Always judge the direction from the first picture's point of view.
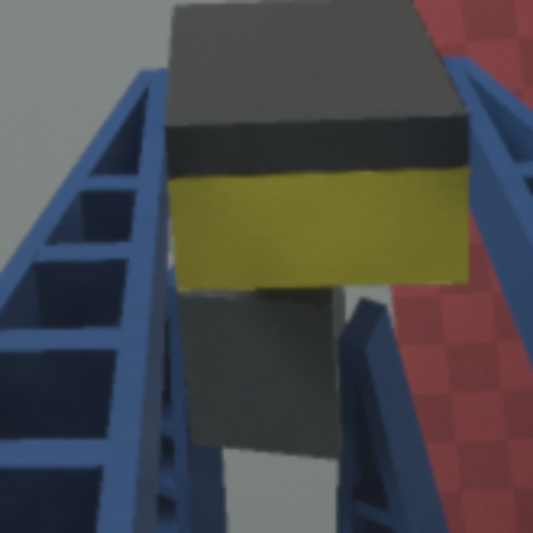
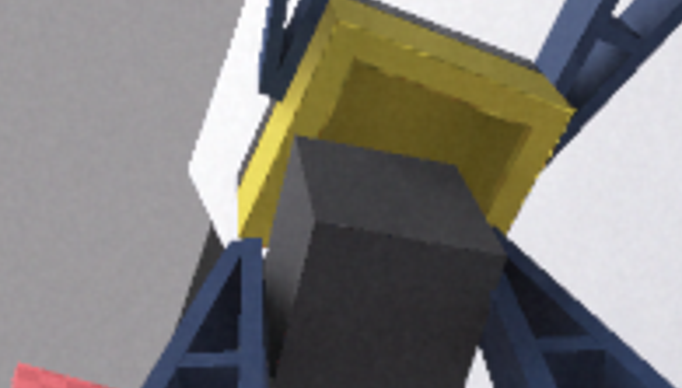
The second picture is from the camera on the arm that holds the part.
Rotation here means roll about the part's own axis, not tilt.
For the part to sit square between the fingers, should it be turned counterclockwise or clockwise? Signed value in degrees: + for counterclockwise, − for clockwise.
-16
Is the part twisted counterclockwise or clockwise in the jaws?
Counterclockwise
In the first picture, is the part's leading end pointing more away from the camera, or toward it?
Toward
